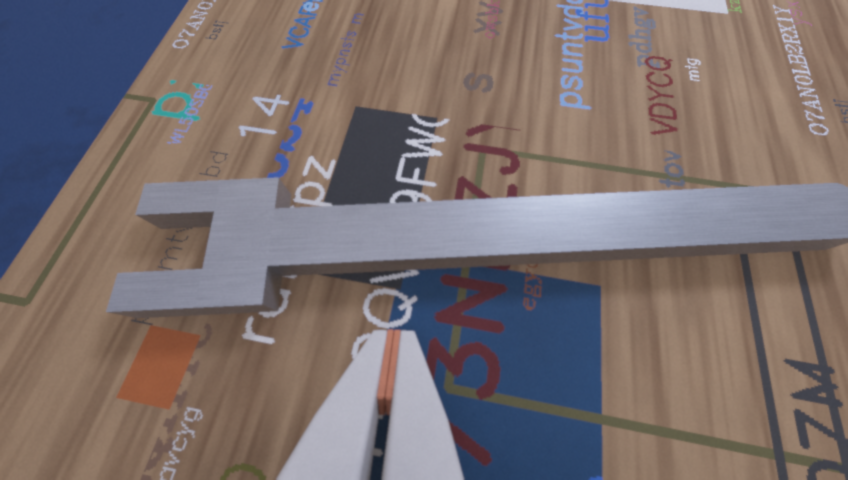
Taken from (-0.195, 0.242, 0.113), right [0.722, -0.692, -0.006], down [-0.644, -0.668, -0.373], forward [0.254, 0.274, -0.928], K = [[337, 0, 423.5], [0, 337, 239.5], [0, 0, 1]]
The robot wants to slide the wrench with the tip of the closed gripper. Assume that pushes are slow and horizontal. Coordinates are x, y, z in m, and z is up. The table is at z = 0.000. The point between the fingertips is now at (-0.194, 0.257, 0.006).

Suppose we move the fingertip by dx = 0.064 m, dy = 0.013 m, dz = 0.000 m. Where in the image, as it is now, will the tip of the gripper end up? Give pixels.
(501, 186)

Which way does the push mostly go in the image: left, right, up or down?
up

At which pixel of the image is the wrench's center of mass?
(463, 234)

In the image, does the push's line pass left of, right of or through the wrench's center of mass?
Through it

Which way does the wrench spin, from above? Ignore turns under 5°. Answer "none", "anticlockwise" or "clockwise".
none

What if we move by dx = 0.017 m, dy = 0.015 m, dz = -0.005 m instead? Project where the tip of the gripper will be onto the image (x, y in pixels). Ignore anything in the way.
(403, 270)

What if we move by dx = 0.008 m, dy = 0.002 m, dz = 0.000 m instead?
(410, 313)

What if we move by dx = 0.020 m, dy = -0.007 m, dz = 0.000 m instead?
(455, 309)
